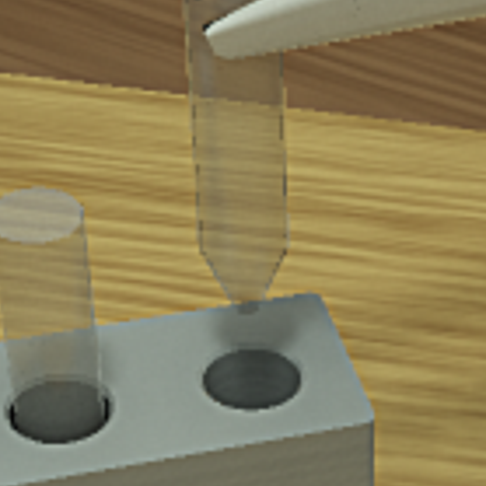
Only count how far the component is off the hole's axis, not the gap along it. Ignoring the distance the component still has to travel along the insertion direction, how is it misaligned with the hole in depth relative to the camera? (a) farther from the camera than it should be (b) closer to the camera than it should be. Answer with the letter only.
a

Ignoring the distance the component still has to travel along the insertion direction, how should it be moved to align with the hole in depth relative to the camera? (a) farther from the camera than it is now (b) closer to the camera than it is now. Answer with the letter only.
b

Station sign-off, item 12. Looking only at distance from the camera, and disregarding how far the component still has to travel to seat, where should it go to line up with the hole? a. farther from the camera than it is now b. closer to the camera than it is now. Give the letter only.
b
